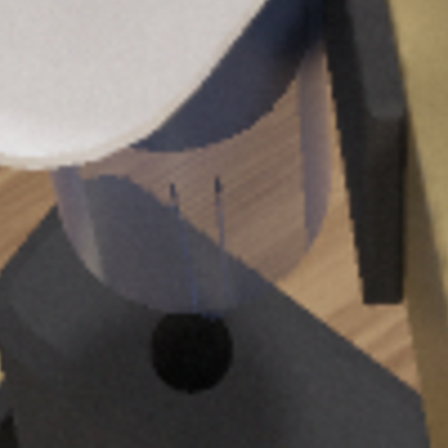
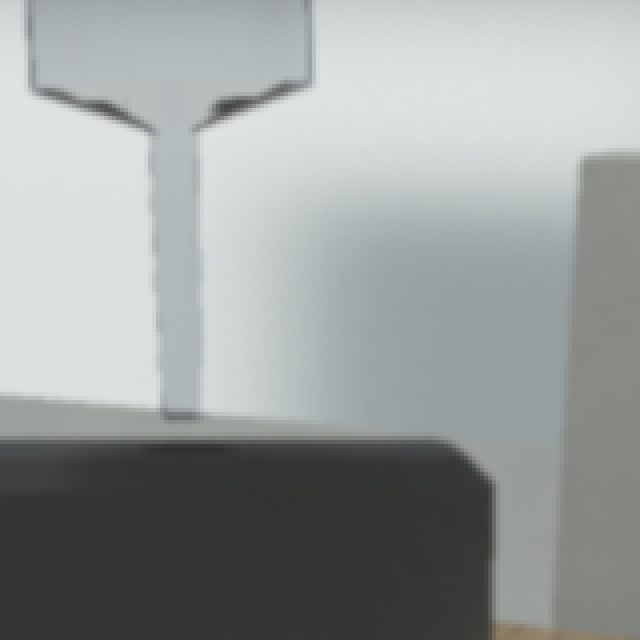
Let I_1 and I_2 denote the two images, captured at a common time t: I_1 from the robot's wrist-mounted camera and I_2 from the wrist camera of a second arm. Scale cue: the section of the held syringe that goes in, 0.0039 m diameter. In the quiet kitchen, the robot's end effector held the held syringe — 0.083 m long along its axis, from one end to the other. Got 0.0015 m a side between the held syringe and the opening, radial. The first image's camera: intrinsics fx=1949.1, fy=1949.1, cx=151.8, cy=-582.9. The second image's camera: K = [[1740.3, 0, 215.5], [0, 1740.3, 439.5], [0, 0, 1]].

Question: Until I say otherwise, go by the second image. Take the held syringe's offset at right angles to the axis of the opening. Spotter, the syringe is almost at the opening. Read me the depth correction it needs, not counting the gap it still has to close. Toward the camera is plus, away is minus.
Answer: +3.6 mm
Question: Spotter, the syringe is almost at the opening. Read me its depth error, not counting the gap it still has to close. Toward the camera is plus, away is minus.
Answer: -3.6 mm
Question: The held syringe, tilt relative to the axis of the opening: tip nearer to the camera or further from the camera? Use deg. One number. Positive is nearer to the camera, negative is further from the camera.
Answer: -2
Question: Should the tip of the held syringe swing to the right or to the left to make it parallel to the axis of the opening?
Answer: left
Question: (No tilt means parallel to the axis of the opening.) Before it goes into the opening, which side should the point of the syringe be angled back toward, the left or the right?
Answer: It should be angled back toward the left.
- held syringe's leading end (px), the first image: (211, 300)
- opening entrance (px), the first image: (191, 349)
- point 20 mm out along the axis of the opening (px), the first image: (184, 245)
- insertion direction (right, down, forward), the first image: [0.04, 0.72, 0.69]
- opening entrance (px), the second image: (188, 447)
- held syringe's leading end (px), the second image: (182, 417)
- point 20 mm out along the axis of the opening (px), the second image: (188, 169)
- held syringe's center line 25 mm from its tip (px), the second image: (171, 77)
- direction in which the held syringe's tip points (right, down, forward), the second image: [0.03, 0.99, 0.13]
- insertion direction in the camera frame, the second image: [0.00, 1.00, 0.10]
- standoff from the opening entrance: 0.19 cm
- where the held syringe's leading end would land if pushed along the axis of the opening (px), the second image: (182, 442)
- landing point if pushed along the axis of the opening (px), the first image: (212, 309)
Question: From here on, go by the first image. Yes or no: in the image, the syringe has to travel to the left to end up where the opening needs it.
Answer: Yes
